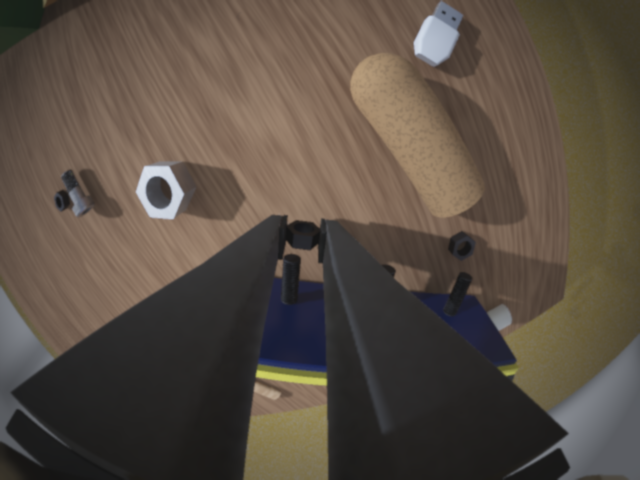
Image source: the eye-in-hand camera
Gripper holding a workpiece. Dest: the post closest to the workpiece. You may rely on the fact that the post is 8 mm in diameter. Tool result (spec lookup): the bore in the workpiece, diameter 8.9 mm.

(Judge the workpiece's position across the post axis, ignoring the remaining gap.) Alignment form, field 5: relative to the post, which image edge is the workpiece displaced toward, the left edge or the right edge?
Right edge
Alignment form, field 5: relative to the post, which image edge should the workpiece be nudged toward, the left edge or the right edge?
Left edge
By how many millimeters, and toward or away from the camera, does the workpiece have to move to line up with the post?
2.8 mm toward the camera.
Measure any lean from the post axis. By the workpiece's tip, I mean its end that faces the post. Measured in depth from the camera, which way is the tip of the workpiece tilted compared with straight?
Away from the camera
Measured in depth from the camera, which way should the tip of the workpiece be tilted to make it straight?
Toward the camera
